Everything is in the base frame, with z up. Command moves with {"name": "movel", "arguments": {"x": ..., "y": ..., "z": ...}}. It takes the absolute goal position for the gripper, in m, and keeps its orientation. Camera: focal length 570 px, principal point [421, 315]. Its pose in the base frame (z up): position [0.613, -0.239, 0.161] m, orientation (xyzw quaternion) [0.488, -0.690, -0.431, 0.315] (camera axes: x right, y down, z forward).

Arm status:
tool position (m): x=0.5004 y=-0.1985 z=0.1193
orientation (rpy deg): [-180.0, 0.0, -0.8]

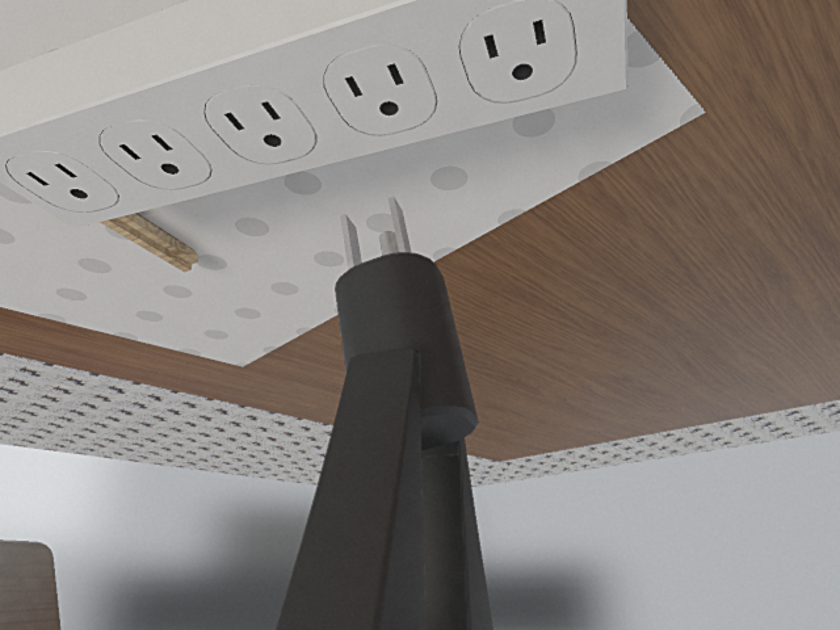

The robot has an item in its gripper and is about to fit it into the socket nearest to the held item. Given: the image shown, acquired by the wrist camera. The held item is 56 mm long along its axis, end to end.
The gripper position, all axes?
x=0.5004 y=-0.1985 z=0.1193
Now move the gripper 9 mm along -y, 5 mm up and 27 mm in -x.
{"name": "movel", "arguments": {"x": 0.4734, "y": -0.2075, "z": 0.1243}}
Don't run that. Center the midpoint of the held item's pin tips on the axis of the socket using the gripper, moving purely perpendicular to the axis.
{"name": "movel", "arguments": {"x": 0.5004, "y": -0.1984, "z": 0.1193}}
